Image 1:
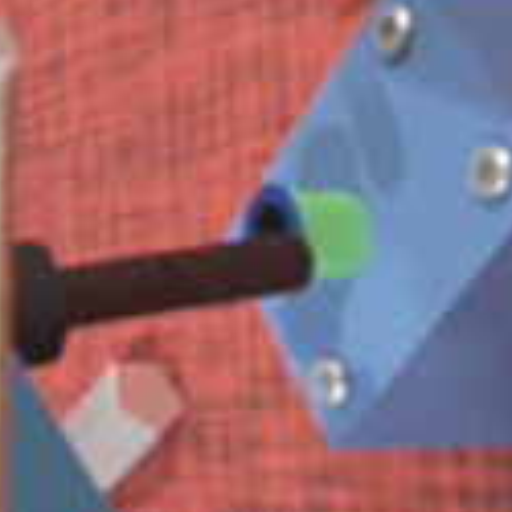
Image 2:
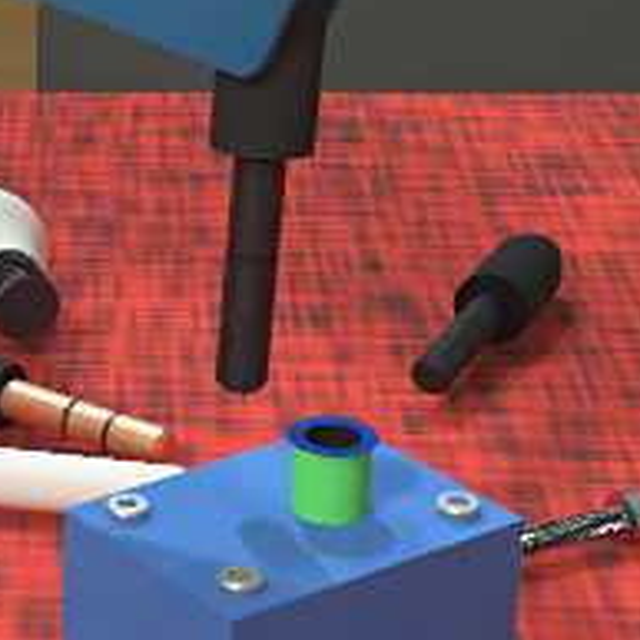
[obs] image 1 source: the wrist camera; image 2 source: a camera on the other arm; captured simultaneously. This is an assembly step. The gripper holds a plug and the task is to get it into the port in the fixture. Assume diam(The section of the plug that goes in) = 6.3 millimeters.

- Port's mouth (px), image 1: (270, 233)
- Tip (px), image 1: (302, 260)
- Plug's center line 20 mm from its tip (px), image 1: (130, 287)
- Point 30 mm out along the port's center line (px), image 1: (27, 226)
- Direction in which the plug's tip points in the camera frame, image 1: [0.94, -0.12, 0.33]
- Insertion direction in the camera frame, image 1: [0.93, 0.03, 0.37]
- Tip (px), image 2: (240, 388)
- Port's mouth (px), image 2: (333, 436)
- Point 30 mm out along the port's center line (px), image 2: (344, 205)
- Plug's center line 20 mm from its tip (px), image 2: (254, 229)
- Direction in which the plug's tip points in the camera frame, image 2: [-0.04, 0.97, 0.25]
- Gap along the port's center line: 4.2 mm
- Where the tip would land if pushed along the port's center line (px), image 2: (239, 419)
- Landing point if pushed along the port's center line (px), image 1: (336, 261)
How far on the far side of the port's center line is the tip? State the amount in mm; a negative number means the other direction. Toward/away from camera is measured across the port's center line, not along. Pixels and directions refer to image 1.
-11.4
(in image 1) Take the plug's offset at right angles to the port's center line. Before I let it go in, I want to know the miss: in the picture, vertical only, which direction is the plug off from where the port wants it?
Down
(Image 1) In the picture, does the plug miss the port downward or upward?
It misses downward in the picture.
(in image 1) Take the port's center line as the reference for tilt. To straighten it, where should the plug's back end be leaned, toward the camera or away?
It should be leaned toward the camera.
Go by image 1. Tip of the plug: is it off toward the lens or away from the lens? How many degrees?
Toward the lens, 2°
